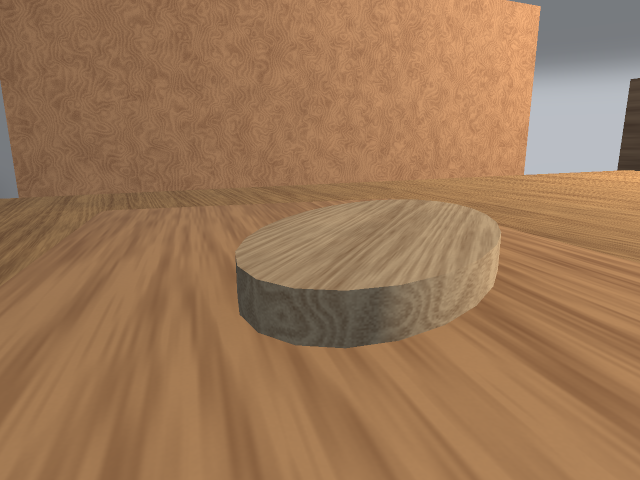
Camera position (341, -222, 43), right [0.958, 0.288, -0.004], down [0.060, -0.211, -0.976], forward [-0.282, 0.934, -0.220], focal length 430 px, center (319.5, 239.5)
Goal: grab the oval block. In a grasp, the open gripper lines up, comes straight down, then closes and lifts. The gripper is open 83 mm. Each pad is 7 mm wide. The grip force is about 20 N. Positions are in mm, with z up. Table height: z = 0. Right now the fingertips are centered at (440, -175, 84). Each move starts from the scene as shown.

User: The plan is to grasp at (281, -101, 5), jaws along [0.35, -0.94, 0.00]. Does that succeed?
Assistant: No.

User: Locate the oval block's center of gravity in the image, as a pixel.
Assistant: (382, 241)

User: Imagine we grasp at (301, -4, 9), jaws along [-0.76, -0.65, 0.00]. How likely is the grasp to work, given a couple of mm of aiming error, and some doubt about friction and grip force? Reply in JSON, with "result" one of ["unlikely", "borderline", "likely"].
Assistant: {"result": "unlikely"}
